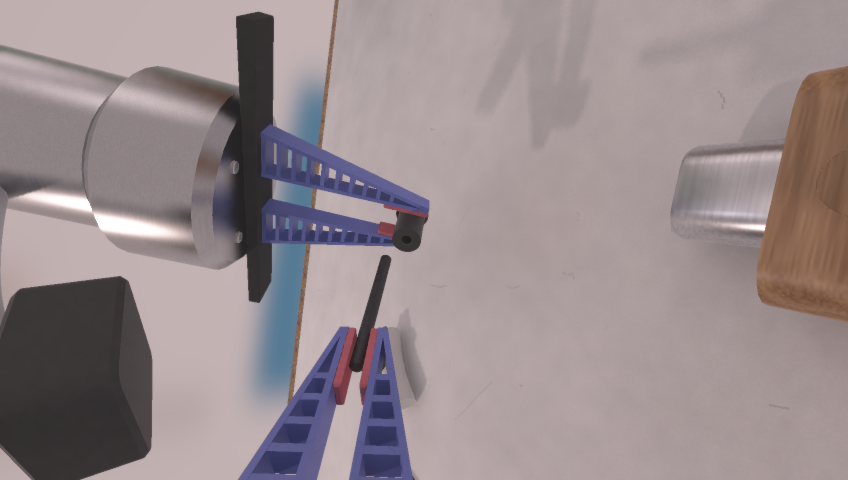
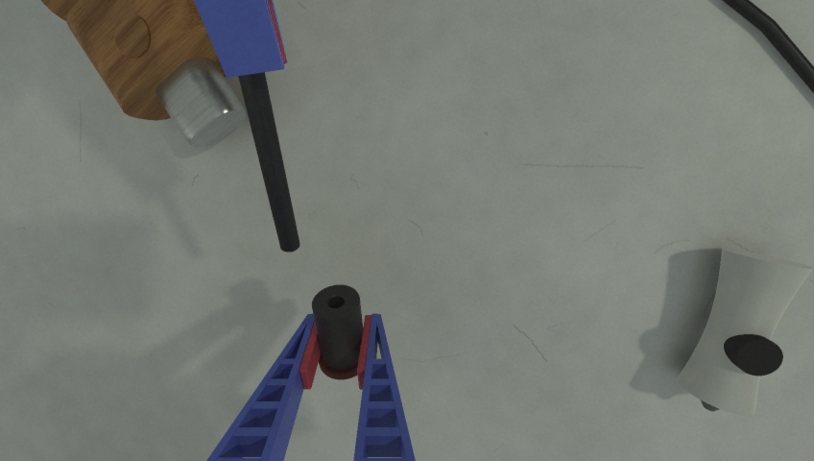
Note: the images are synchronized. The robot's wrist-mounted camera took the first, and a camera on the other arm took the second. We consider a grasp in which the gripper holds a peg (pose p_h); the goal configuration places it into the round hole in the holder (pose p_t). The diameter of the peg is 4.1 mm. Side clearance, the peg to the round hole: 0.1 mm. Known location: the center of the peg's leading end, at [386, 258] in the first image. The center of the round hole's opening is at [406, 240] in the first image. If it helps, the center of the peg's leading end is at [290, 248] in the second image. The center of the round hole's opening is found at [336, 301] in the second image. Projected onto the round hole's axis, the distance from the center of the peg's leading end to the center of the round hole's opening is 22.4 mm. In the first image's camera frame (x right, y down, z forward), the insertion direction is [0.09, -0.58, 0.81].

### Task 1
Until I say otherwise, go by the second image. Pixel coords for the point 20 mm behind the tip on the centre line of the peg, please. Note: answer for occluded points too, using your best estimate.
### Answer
[271, 160]
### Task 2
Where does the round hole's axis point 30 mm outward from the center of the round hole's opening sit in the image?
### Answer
[320, 203]
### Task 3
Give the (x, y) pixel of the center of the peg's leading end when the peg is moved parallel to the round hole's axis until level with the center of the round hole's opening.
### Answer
[307, 319]
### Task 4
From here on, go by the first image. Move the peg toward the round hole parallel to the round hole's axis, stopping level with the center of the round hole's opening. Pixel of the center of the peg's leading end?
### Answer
[395, 225]
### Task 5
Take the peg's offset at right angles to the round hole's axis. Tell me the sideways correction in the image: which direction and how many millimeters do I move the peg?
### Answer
Right, 6 mm
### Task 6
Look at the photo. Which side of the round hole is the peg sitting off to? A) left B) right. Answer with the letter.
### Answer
A
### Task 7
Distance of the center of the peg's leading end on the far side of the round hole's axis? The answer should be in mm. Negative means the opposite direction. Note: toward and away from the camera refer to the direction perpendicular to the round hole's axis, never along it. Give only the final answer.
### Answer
-6
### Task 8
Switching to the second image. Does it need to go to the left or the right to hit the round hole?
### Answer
right
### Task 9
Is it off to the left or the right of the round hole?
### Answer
left
